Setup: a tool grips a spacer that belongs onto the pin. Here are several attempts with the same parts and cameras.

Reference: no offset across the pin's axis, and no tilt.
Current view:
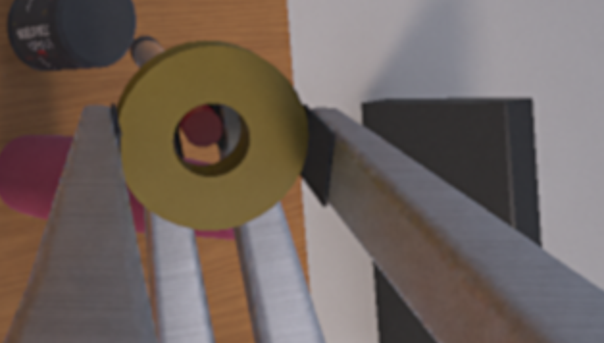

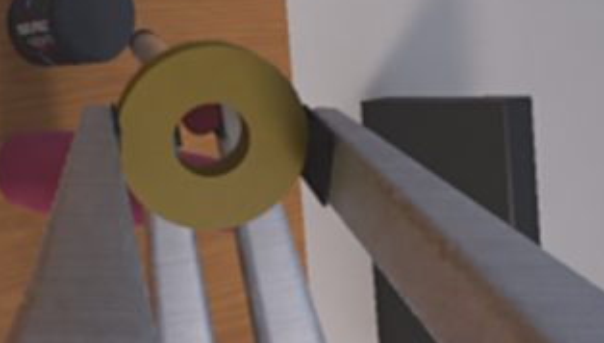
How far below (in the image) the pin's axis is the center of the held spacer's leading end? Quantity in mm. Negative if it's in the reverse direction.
1.5
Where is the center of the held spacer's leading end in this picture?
(203, 129)

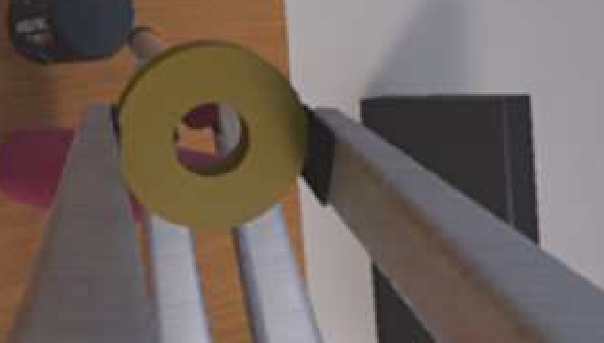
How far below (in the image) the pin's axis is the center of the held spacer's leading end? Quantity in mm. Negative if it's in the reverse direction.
2.0
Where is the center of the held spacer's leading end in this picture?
(203, 129)

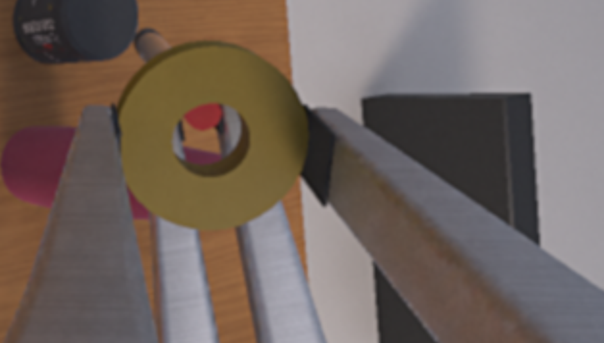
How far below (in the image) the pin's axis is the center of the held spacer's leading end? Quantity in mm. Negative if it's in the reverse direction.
0.3
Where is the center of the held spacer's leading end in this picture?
(203, 129)
